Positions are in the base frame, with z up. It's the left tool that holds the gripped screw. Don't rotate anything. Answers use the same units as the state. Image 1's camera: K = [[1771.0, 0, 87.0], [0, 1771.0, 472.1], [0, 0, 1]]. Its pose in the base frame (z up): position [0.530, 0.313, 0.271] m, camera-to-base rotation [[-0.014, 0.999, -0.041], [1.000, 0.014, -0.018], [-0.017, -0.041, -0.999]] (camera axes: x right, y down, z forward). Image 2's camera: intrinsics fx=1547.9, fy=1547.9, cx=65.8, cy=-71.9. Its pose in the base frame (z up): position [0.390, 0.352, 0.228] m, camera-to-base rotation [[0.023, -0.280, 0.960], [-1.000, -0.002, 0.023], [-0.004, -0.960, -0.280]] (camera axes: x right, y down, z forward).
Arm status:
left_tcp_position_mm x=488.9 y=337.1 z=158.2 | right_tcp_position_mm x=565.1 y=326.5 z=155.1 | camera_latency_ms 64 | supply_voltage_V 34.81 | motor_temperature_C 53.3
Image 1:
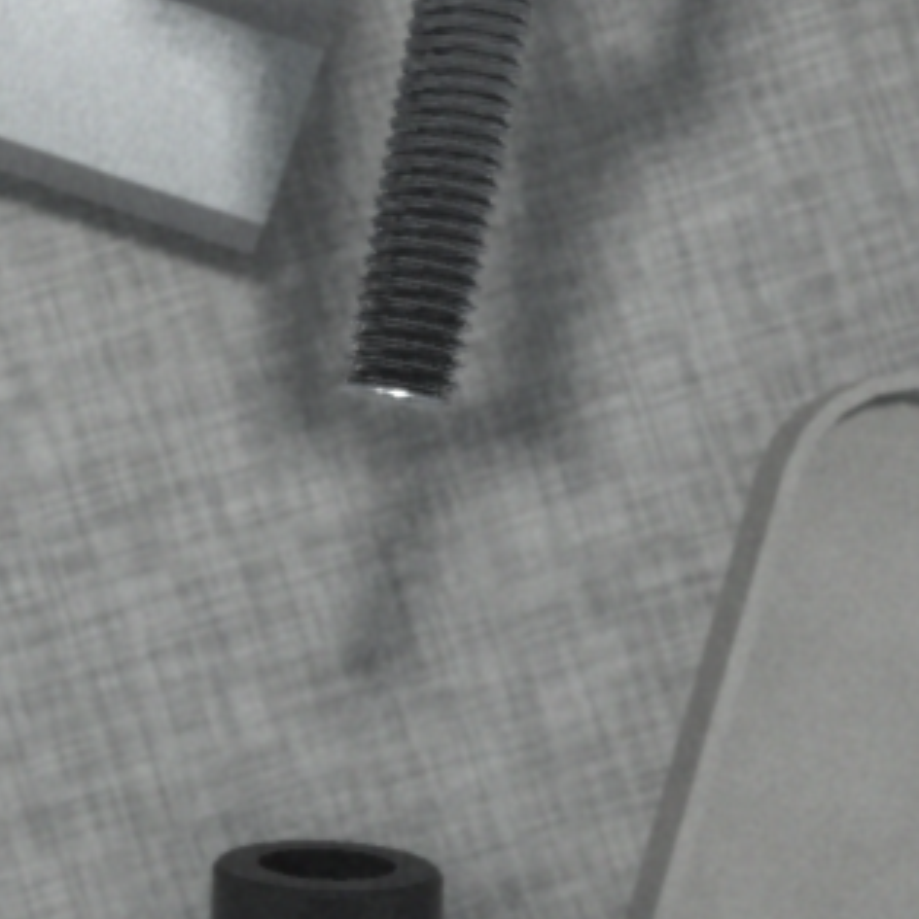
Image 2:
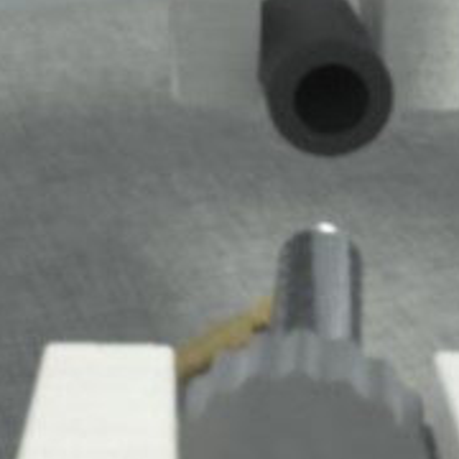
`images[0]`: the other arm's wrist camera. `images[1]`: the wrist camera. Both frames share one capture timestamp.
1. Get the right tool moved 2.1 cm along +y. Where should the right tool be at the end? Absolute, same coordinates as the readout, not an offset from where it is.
x=565.1 y=347.5 z=155.1
